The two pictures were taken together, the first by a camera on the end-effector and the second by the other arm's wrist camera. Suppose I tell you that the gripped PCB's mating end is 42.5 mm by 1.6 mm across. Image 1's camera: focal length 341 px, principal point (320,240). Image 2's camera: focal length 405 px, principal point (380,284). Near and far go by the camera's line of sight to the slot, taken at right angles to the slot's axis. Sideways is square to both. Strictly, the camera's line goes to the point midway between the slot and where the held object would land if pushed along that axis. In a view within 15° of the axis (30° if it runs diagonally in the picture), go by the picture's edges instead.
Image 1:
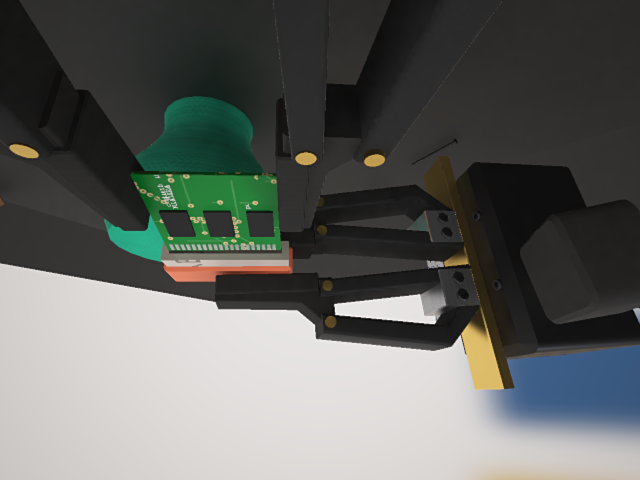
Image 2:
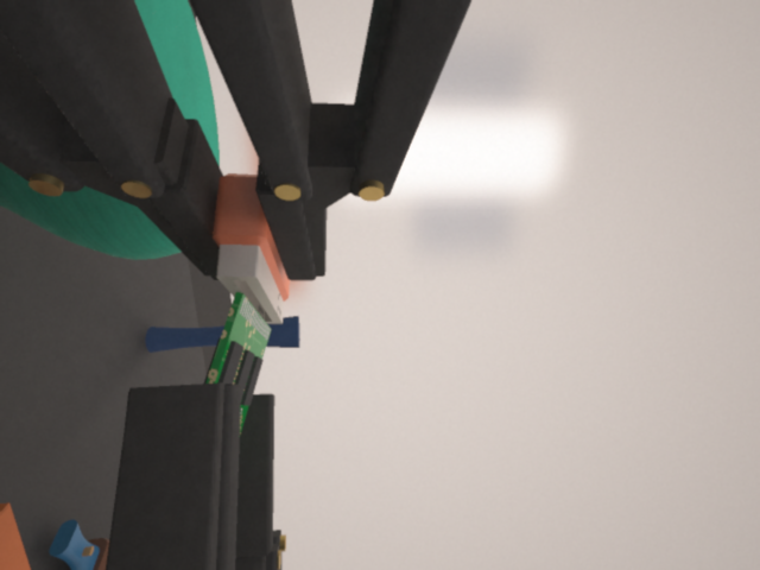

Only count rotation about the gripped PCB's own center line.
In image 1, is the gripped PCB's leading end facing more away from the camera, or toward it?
Away
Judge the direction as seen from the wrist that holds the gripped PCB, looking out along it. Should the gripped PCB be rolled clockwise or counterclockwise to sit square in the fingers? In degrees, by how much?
0°
